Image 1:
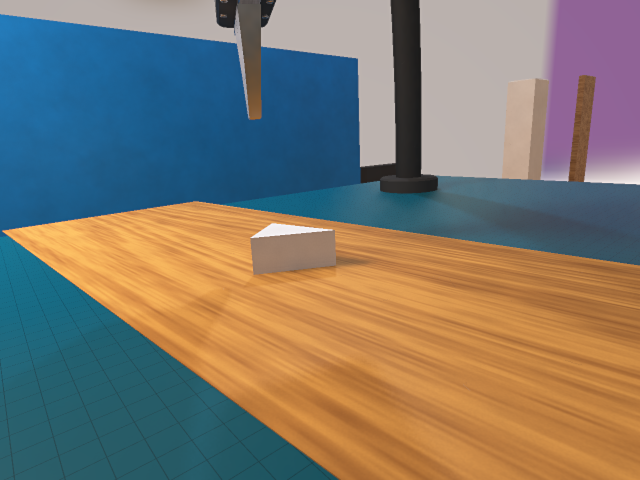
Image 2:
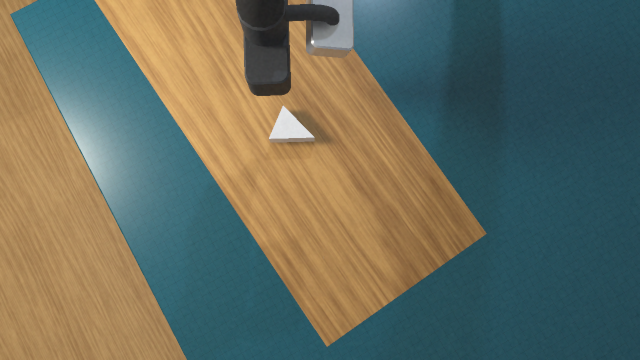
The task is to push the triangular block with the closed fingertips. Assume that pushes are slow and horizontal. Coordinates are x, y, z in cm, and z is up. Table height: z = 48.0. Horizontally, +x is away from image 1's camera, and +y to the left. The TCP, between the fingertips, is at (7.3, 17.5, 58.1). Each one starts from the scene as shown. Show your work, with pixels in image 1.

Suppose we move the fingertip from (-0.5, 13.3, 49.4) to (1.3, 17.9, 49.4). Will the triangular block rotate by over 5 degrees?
Center of mass: (286, 247)
Path: (314, 257) to (245, 252)
Looking along the push, its line passes 2.1 cm left of the center of mass.
Pushing on the left turns it clockwise.
Answer: Yes.

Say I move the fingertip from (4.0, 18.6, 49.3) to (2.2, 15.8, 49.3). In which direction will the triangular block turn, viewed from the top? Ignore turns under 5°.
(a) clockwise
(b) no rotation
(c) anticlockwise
Center of mass: (286, 247)
Path: (242, 244) to (278, 249)
Looking along the push, its line passes 0.6 cm right of the center of mass.
Pushing on the right turns it counterclockwise.
Answer: c

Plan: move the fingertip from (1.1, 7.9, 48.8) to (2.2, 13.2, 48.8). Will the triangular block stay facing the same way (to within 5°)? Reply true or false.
Center of mass: (286, 247)
Path: (396, 254) to (316, 253)
The line of the push goes through the center of mass.
That leaves almost no lever to turn it.
Answer: true

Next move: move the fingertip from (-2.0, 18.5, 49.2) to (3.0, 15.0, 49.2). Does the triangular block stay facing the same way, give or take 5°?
Center of mass: (286, 247)
Path: (224, 271) to (290, 247)
The line of the push goes through the center of mass.
The fingertip meets that side 48° from head-on, so it slides along it, and the force ends up left of the center of mass.
That turns it clockwise.
Answer: No

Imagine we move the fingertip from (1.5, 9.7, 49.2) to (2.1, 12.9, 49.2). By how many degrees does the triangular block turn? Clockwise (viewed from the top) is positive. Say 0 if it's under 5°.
Center of mass: (286, 247)
Path: (368, 248) to (321, 248)
The line of the push goes through the center of mass.
That leaves almost no lever to turn it.
Answer: 0
